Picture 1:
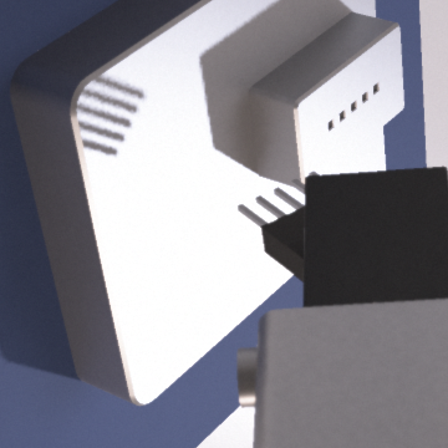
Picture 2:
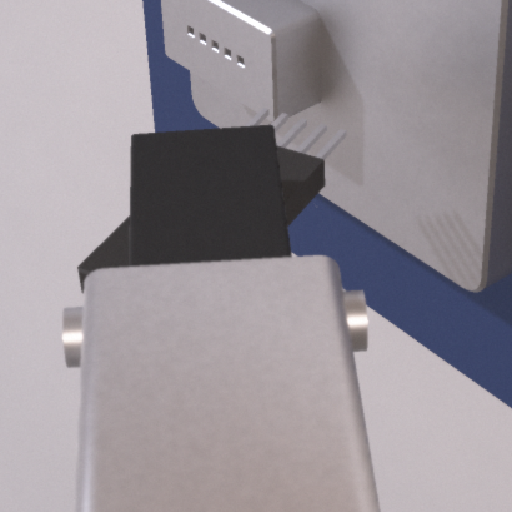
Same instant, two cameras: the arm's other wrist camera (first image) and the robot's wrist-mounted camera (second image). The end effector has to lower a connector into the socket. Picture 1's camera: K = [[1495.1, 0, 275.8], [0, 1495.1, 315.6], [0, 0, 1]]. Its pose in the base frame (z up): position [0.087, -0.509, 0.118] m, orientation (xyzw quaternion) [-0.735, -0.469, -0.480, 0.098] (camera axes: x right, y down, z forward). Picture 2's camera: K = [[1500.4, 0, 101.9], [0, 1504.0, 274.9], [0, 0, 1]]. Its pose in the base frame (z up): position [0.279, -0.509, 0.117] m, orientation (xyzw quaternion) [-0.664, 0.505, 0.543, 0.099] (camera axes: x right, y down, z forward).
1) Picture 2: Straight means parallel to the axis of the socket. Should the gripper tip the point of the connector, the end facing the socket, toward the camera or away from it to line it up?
Toward the camera
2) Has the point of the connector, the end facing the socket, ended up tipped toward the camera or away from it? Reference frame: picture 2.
Away from it
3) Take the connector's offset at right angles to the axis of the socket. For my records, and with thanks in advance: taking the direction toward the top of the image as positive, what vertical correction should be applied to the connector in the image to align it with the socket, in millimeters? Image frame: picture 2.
+12.7 mm
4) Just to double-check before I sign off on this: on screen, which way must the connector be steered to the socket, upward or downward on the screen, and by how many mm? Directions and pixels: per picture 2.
Upward, 12.7 mm
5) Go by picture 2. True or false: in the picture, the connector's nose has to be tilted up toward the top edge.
False
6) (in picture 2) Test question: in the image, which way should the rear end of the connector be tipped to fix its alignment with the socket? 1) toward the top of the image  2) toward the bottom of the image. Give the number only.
1
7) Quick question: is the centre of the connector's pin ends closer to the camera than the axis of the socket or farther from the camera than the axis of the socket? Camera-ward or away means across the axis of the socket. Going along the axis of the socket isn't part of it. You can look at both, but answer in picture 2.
Closer
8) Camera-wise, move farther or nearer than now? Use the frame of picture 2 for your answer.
Farther
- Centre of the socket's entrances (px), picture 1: [354, 106]
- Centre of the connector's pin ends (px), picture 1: [276, 190]
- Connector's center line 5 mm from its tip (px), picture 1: [299, 207]
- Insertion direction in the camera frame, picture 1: [-0.80, -0.31, 0.52]
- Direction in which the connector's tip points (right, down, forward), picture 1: [-0.54, -0.45, 0.71]
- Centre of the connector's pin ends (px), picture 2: [304, 121]
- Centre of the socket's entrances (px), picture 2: [215, 45]
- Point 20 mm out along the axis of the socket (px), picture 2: [83, 105]
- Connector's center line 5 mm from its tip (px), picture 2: [282, 144]
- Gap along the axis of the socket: 2.9 mm
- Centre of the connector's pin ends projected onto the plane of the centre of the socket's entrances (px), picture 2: [323, 112]
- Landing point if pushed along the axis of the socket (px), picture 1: [256, 184]
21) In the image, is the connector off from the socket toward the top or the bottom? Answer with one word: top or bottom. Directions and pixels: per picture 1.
bottom
